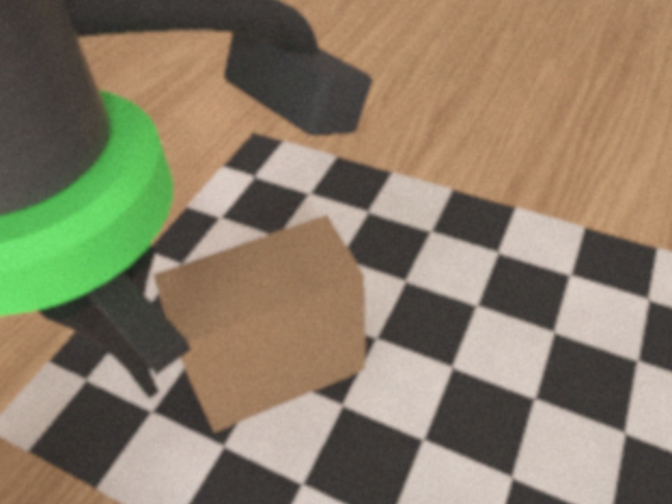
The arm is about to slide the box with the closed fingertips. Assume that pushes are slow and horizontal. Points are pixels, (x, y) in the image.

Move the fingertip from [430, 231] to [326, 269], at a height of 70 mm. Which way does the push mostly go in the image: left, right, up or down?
left

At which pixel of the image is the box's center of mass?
[269, 326]

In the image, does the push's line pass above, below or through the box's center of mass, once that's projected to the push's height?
Through it

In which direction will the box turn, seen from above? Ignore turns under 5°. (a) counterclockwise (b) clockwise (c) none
c
